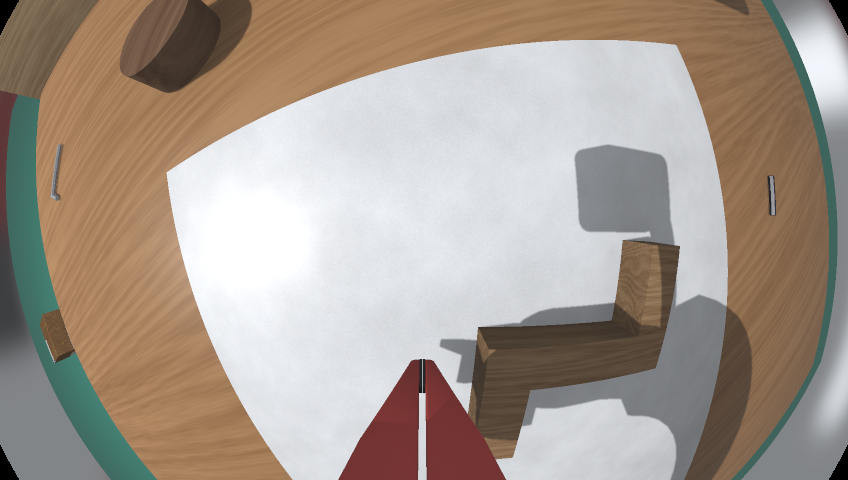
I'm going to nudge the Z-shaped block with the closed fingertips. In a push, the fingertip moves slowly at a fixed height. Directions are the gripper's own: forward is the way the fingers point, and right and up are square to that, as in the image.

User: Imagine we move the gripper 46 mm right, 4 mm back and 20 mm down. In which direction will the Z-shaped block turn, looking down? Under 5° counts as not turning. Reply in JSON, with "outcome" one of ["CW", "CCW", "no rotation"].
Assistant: {"outcome": "CCW"}
